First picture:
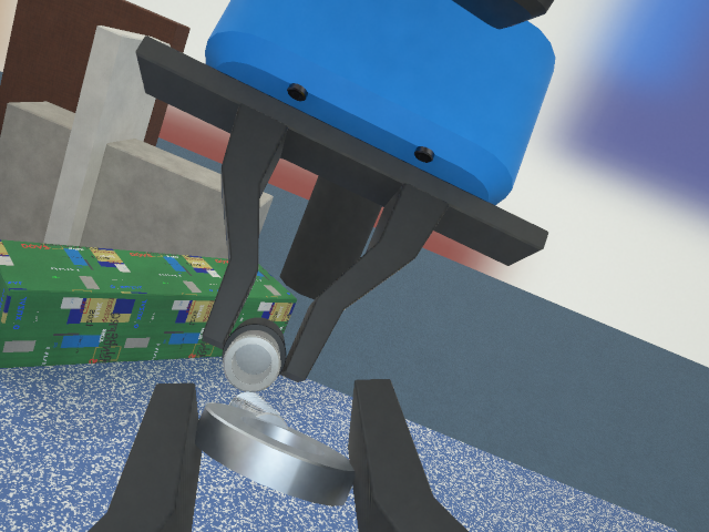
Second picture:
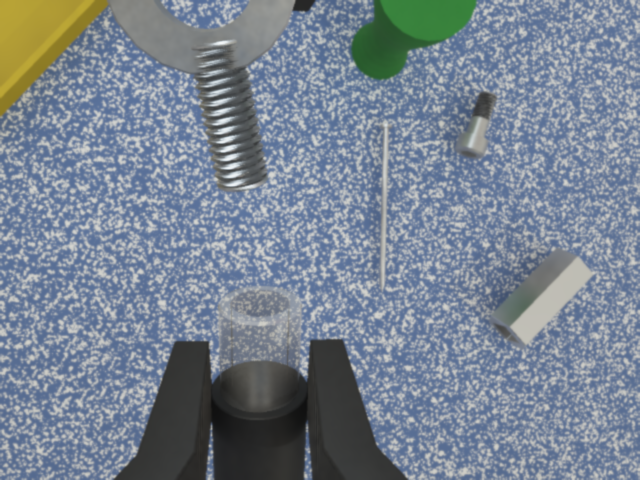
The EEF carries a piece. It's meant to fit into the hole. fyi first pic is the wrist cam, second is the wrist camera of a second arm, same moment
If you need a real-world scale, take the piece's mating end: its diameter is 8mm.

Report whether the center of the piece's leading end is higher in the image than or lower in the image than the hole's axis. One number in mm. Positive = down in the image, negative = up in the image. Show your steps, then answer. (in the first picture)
Tip at (246, 411), hole at (251, 364)
Gap along the axis ≈ 16.8 mm
Pushed straight in, it lands at (250, 395)
Its miss has a component of 31.3 px down in the image
Scale that way ≈ 4.59 px/mm
Offset = 31.3 / 4.59 = 6.8 mm
Answer: +6.8

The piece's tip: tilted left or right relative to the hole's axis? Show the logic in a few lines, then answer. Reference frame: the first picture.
Tip at (246, 411)
30 mm back along its center line: (278, 454)
If it were straight, that would be at (236, 457)
The difference has a component of 41.9 px right
At about 7.15 px/mm, that's 41.9 / 7.15 = 5.9 mm
Its back end leans asin(5.9 / 30) = 11° that way, so its tip points left
Answer: left

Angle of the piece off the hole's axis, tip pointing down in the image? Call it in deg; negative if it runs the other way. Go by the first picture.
0
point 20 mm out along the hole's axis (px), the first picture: (247, 378)
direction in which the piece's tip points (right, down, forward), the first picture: [-0.31, 0.03, 0.95]
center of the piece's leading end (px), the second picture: (243, 183)
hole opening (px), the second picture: (260, 302)
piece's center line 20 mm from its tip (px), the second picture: (215, 42)
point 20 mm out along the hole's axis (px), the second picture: (260, 172)
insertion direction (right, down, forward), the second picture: [-0.04, 0.93, 0.36]
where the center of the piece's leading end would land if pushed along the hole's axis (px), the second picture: (243, 284)

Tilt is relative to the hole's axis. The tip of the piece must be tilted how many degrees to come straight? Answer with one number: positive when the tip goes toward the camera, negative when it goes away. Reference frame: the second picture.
+5°

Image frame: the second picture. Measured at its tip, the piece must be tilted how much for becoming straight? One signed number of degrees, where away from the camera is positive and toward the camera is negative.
-5°

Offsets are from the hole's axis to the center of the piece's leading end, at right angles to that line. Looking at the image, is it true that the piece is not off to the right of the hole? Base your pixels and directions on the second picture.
Yes

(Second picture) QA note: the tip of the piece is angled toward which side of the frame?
Right
